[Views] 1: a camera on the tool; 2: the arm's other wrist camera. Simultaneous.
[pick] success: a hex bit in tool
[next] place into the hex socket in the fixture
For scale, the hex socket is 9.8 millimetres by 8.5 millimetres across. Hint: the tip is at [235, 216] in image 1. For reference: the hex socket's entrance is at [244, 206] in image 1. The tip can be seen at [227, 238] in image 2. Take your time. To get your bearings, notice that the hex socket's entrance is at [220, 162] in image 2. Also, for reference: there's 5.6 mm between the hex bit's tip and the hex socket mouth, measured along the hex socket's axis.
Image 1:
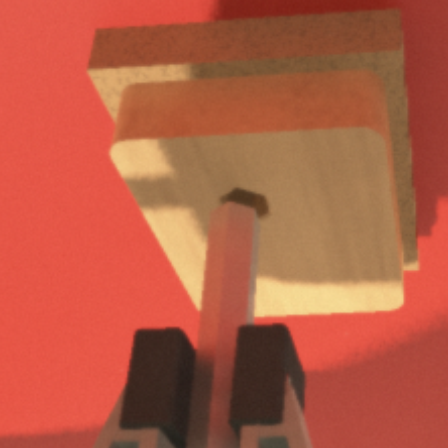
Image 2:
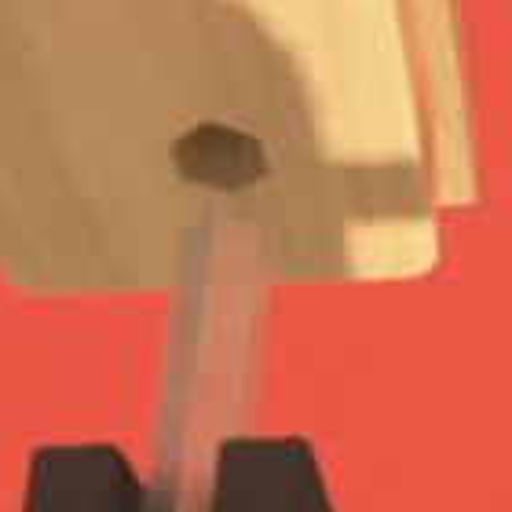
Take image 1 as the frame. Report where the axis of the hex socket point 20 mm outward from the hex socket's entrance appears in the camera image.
[236, 298]
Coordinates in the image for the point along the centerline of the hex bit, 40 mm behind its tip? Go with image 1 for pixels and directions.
[218, 419]
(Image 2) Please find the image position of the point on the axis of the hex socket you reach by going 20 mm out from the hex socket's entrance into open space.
[201, 327]
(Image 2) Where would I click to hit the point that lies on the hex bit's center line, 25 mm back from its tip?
[200, 456]
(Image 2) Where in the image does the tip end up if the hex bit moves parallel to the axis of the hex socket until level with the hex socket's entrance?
[232, 195]
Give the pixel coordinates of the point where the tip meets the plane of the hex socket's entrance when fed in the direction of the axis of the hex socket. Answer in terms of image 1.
[238, 191]
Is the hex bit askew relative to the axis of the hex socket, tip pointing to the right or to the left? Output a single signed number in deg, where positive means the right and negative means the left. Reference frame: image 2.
+1
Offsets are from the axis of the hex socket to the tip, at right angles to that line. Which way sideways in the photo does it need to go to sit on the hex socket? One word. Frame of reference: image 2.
left
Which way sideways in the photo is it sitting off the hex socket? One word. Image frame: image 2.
right
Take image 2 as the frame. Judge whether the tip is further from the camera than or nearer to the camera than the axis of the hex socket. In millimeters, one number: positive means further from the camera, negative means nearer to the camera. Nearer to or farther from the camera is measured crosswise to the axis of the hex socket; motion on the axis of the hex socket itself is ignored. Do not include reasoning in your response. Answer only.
+4.2
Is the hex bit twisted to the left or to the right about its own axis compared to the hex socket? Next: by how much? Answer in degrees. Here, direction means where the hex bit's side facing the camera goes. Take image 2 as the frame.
right, 1 deg
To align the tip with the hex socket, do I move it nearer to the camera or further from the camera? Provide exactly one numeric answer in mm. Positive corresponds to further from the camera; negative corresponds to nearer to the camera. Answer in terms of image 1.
+4.3
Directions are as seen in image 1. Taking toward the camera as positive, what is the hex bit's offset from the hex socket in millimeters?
4.3 mm
